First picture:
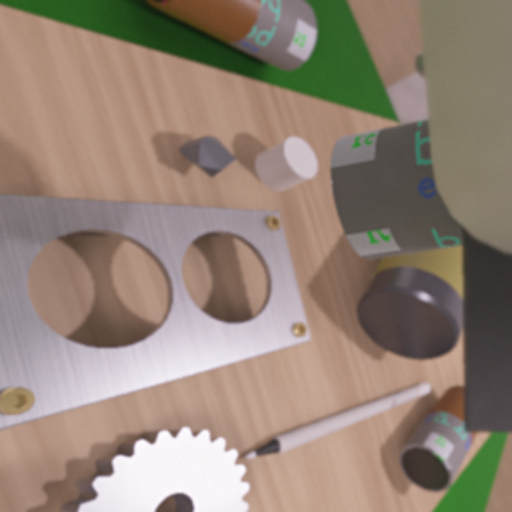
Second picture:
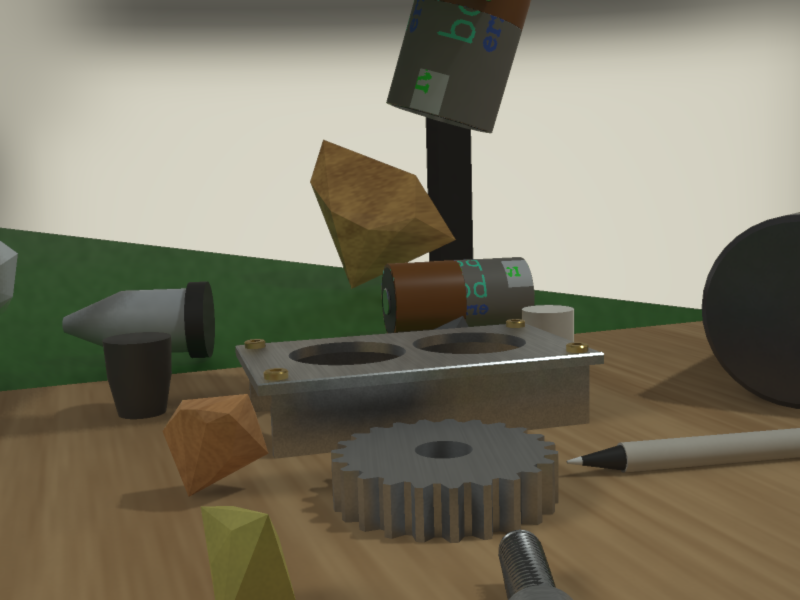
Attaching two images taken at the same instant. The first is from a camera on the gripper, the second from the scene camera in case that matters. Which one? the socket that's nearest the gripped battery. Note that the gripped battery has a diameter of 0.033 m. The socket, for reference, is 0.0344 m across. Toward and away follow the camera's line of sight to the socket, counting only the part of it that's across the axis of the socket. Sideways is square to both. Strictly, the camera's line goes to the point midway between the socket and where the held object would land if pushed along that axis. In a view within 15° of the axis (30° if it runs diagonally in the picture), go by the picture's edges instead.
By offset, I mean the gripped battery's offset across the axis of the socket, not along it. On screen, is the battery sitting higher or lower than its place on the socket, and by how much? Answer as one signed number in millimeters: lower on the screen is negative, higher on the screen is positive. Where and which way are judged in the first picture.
+8.4 mm

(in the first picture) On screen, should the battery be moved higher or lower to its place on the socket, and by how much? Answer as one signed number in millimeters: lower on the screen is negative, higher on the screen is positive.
-8.4 mm

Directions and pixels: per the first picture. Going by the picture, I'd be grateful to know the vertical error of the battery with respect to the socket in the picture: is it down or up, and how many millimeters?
Up, 8.4 mm

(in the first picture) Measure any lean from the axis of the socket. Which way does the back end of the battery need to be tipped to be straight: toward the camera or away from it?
The back end needs to be tipped toward the camera.

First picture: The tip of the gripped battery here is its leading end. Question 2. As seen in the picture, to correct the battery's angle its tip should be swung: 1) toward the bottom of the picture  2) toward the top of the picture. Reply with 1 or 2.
1

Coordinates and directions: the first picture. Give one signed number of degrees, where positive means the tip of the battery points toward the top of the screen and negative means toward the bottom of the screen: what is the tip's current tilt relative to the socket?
10

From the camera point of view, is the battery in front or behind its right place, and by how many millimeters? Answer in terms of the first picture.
In front, 3.6 mm

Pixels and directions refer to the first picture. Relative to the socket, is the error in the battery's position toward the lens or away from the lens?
Toward the lens
